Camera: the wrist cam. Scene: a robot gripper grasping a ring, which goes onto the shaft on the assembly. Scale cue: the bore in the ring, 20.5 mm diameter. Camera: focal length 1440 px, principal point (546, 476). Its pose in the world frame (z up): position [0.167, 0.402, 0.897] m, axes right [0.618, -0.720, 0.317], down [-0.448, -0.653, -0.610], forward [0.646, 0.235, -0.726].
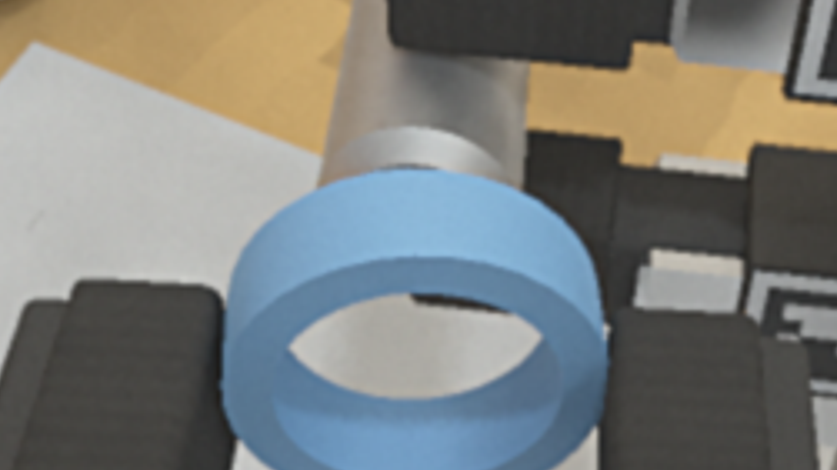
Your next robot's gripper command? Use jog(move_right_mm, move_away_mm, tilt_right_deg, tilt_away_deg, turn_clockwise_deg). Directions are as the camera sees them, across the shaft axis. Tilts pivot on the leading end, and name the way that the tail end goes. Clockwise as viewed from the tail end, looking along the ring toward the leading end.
jog(-0.7, 5.2, -7, 0, 0)
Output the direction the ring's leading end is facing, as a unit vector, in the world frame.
[0.69, 0.73, 0.02]
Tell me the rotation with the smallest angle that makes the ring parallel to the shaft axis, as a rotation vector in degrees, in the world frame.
[1, -1, -7]
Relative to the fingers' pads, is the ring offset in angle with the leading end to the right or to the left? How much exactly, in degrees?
left, 7.2°
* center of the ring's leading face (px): (414, 308)
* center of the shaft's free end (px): (416, 226)
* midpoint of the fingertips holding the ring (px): (419, 363)
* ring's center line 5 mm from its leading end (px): (417, 359)
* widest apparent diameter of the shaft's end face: 160 px
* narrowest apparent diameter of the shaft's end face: 118 px
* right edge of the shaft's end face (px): (494, 237)
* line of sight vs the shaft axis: 42.6°
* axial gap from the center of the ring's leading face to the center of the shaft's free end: 15 mm
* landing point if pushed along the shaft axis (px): (430, 179)
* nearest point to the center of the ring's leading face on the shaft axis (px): (399, 354)
